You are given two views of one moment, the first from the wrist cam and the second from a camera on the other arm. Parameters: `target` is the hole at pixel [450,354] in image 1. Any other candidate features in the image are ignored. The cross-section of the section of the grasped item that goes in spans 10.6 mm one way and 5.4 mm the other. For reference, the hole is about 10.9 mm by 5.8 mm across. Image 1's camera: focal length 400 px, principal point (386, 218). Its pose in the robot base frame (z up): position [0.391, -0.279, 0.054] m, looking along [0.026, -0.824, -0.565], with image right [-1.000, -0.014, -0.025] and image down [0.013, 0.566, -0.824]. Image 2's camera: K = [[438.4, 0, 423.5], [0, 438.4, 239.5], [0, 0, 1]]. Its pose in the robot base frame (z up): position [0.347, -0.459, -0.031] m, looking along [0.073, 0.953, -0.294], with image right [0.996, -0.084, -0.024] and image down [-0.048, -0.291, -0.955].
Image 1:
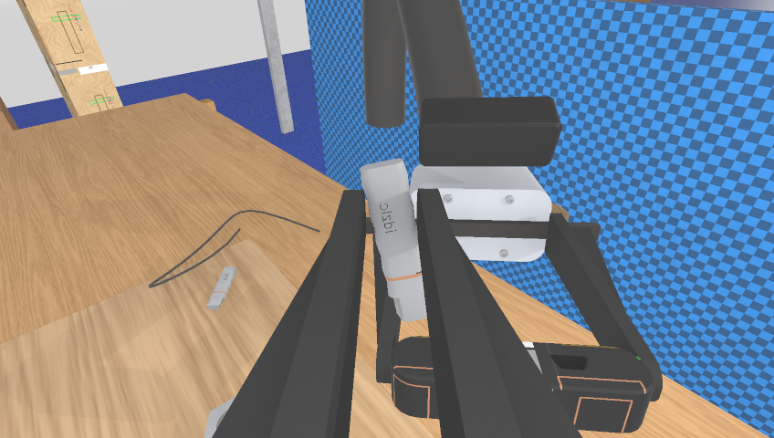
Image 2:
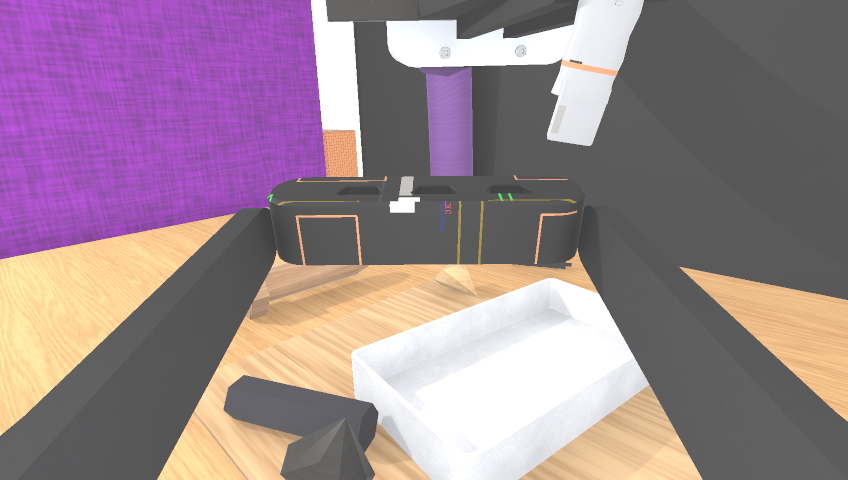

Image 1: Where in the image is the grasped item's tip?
(414, 315)
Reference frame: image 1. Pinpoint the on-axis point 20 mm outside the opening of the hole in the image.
(453, 300)
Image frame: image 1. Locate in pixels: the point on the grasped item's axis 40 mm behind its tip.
(387, 192)
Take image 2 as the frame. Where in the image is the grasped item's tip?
(565, 139)
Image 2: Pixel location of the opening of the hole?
(508, 188)
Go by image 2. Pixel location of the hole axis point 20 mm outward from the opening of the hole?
(515, 102)
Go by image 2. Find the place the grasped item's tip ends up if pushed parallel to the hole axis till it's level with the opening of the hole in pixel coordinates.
(558, 191)
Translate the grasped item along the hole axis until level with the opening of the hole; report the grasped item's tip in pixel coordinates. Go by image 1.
(414, 347)
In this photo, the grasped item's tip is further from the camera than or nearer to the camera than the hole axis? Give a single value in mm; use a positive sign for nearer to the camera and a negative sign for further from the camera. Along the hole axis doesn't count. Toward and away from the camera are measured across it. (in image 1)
-2
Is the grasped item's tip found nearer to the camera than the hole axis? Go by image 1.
no
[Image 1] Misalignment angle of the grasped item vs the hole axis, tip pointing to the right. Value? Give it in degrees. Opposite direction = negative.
11
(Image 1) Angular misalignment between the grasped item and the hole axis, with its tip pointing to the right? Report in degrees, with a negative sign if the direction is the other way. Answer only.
11
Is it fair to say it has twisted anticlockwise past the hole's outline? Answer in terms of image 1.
Yes
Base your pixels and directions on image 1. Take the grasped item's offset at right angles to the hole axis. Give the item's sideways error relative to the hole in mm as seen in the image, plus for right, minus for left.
-11 mm
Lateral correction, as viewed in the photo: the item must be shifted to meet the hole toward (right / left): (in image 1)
Right
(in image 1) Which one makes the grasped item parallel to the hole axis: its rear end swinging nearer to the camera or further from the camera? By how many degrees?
nearer, 1°
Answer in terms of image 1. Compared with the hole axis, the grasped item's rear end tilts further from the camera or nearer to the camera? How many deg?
further, 1°
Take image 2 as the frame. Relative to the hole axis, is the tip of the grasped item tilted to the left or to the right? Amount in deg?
left, 11°
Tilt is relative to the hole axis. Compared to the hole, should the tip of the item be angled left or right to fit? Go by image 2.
Right.
